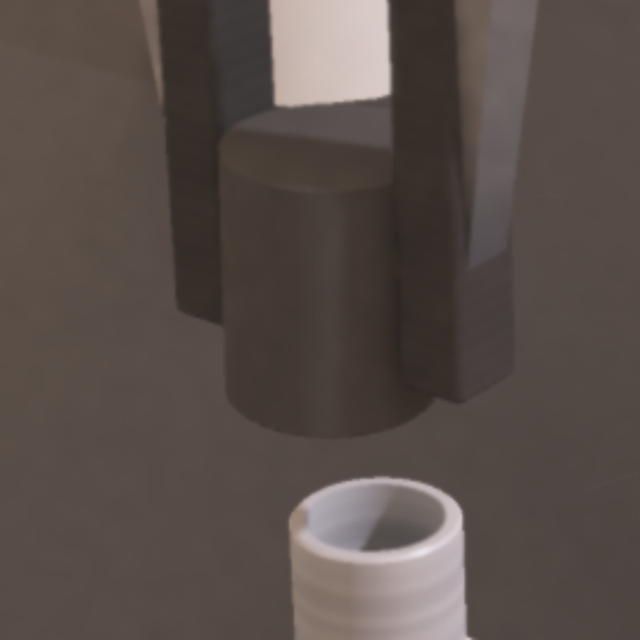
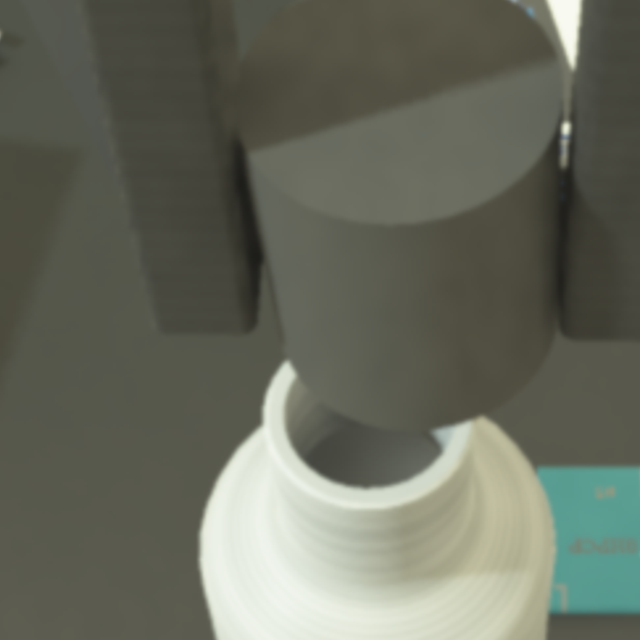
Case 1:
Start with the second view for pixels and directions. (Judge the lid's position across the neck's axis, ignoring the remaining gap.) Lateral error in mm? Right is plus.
3 mm
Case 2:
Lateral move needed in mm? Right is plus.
-3 mm
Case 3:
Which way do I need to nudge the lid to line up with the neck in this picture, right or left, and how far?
Left, 3 mm
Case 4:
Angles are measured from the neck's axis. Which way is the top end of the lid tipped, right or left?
It's tipped left.
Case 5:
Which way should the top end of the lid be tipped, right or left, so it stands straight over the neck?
It should be tipped right.
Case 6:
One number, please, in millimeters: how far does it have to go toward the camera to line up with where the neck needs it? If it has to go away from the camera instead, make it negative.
+1 mm
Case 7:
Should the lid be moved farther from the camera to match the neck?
No
